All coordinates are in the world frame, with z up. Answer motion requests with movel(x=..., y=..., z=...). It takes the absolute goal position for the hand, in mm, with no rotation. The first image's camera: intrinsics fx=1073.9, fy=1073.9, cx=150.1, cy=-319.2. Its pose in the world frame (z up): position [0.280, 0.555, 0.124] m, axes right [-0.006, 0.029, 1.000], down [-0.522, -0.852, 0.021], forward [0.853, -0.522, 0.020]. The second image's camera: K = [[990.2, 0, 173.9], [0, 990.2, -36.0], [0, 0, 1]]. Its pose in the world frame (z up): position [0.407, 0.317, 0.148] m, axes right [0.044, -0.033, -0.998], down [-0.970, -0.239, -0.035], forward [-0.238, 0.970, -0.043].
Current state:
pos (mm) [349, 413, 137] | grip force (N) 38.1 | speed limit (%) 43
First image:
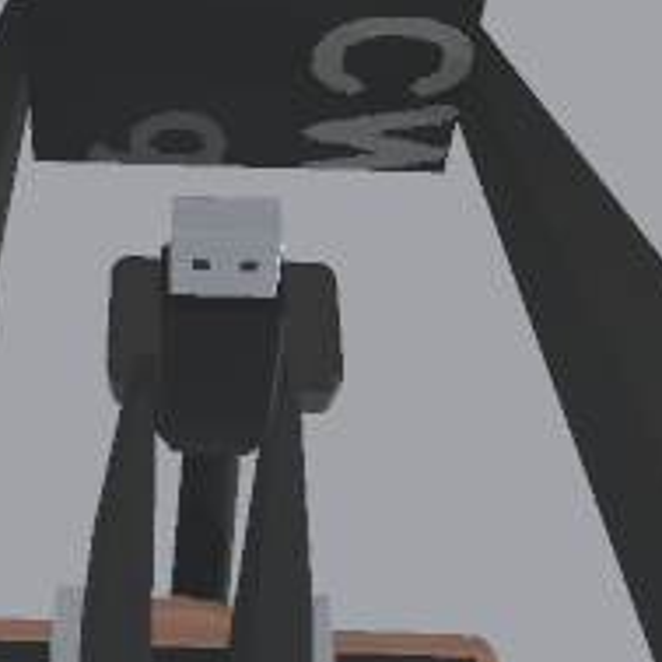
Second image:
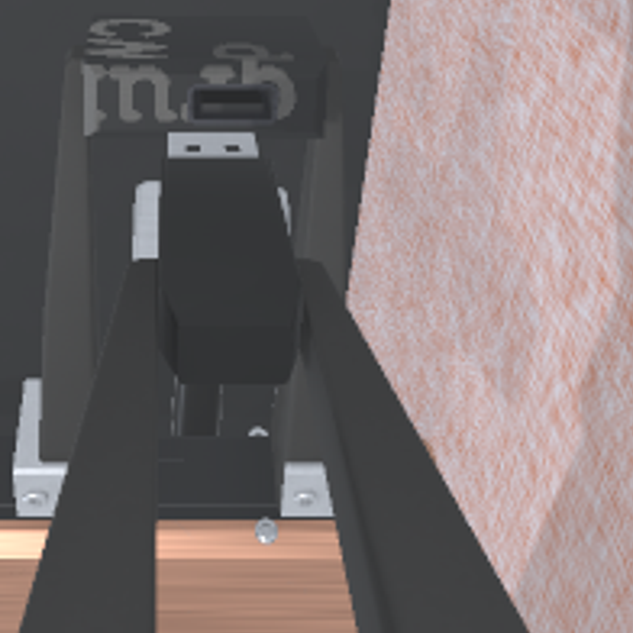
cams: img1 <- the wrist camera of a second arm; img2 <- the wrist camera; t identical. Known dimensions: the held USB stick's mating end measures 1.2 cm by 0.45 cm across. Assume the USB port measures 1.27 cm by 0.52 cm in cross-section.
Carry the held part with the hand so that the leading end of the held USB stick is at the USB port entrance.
movel(x=349, y=430, z=132)
